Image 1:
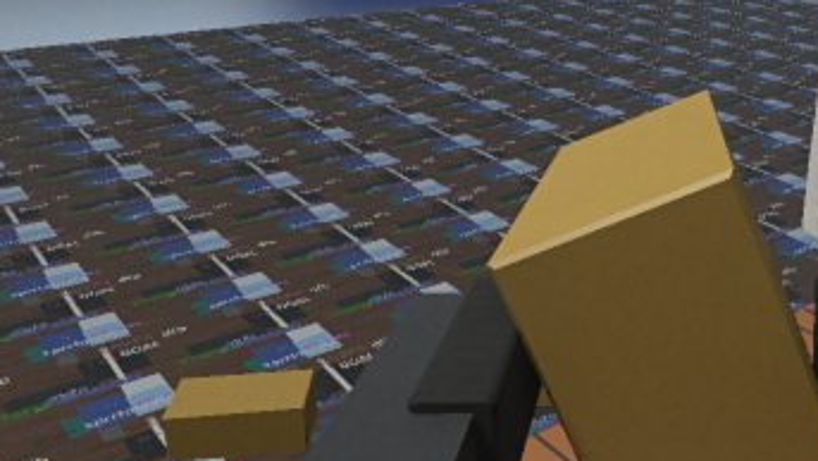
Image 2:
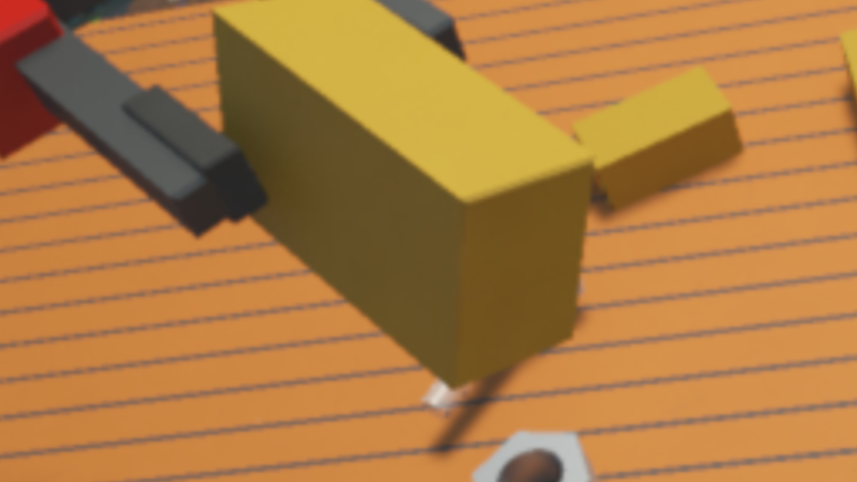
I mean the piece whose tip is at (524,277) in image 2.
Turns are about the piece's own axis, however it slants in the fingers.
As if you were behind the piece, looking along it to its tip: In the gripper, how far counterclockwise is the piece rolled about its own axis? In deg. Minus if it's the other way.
21
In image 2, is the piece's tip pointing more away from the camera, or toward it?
toward
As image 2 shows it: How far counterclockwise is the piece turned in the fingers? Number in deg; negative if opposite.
-21
